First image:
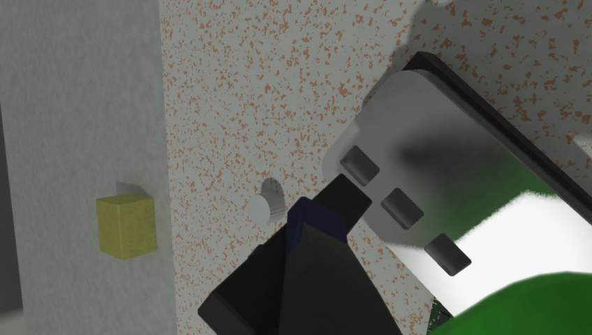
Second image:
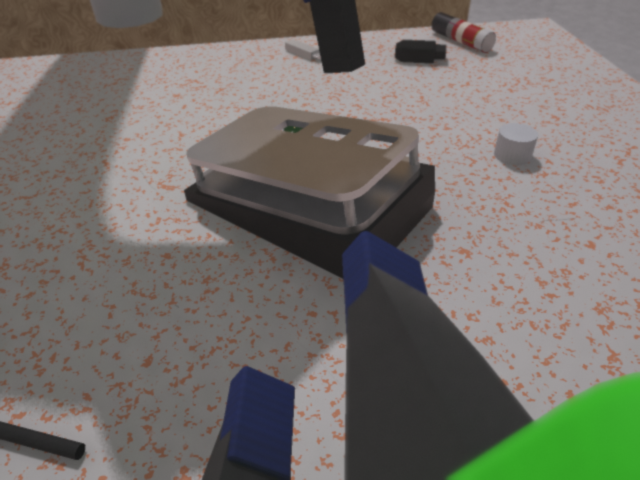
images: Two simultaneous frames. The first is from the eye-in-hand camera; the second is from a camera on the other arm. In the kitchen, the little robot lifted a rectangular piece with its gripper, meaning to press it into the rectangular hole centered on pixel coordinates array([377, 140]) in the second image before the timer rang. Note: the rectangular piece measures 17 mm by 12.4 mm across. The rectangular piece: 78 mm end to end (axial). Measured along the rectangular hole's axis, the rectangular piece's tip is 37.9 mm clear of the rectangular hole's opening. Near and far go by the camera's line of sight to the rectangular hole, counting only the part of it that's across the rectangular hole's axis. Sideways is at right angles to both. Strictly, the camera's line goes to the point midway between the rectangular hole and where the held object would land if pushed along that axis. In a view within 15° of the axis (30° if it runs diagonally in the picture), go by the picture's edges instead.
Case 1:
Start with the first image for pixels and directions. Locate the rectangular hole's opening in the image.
[359, 166]
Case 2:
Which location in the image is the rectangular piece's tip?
[348, 195]
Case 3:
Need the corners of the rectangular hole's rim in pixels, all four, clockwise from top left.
[354, 143], [381, 169], [363, 188], [338, 162]
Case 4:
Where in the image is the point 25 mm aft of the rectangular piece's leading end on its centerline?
[321, 225]
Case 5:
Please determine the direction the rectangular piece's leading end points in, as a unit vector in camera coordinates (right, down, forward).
[0.49, -0.36, 0.80]
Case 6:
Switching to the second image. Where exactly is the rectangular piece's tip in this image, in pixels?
[344, 69]
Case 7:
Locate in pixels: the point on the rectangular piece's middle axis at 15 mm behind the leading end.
[338, 36]
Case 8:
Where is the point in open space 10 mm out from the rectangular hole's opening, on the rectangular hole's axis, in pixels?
[376, 122]
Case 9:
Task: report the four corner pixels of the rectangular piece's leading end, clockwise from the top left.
[324, 73], [338, 67], [365, 65], [351, 72]
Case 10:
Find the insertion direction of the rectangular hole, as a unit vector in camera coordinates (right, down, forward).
[0.15, 0.80, 0.59]
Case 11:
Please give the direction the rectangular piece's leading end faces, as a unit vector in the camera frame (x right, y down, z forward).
[0.21, 0.86, 0.47]
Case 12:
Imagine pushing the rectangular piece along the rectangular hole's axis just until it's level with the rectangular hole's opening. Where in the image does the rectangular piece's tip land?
[353, 142]
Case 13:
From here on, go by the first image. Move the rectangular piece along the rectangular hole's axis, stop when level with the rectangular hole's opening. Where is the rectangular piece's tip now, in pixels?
[382, 173]
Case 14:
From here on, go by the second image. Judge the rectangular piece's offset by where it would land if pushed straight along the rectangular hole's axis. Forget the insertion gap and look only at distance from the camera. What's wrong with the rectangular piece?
Too far from the camera.
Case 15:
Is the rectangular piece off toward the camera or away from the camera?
away from the camera
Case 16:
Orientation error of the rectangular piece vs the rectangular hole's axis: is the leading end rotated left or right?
Right
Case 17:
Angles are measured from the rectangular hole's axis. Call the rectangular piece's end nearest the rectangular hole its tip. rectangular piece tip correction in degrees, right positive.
-3
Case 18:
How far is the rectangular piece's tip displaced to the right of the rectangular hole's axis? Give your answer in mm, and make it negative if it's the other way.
-12.1
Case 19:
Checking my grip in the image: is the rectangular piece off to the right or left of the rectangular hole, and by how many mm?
Left, 12.1 mm
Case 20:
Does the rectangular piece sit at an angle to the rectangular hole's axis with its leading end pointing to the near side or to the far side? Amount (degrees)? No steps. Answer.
7° to the near side
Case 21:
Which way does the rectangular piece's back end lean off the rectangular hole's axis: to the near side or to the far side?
Far side
